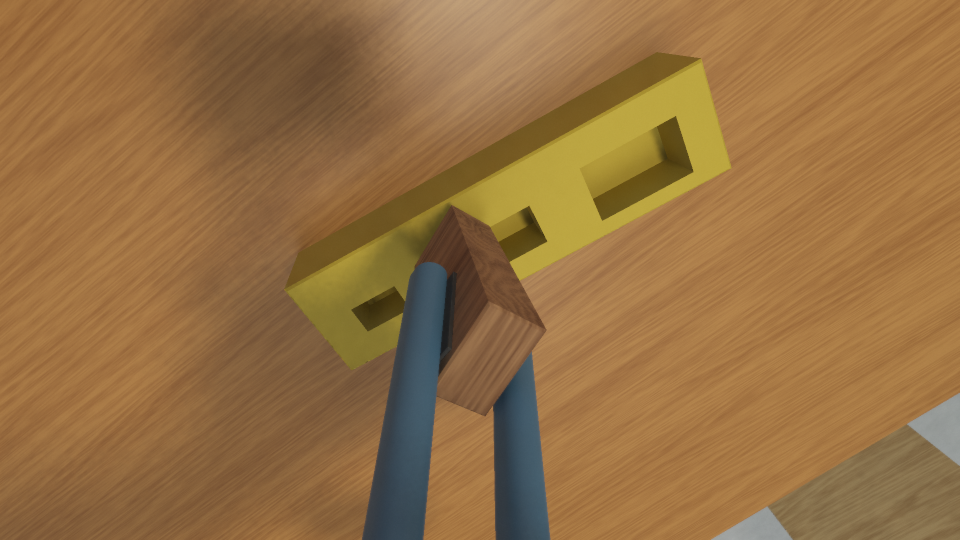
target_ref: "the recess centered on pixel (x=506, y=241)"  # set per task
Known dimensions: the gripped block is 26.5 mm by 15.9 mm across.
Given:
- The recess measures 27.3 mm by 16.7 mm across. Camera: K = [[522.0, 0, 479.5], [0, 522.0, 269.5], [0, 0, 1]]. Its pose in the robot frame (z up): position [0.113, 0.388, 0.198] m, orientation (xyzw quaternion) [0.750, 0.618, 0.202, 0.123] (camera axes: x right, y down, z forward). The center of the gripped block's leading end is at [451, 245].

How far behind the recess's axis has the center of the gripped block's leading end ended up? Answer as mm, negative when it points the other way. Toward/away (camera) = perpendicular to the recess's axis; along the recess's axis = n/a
-8.3
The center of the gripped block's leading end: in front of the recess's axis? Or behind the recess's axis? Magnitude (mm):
8.3 mm in front
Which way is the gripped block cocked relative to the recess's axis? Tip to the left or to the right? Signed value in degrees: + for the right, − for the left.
-1
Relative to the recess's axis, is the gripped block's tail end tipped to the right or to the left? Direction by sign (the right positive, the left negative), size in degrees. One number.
+1
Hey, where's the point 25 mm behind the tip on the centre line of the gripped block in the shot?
[459, 272]
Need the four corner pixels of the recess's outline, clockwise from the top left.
[464, 241], [529, 205], [547, 241], [484, 275]
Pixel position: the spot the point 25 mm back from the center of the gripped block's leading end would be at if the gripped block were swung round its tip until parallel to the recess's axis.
[459, 276]
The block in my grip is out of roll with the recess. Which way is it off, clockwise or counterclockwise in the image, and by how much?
Counterclockwise, by 30°.
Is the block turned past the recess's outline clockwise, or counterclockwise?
counterclockwise
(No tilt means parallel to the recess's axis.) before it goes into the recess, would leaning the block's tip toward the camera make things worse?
no
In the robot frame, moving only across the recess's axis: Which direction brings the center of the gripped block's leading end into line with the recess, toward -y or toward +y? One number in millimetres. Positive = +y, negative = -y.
+20.6
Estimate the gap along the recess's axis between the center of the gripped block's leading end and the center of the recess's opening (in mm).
4.2
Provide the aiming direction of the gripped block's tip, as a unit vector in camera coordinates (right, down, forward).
[-0.16, -0.39, 0.91]
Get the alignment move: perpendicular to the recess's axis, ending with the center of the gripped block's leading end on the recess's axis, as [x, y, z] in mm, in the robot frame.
[4.7, 20.6, 0.0]
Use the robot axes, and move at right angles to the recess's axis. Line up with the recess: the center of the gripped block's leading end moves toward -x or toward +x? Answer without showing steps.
+x
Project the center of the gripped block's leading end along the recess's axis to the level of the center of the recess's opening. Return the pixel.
[450, 241]
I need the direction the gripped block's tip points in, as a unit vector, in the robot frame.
[0.05, -0.01, -1.00]
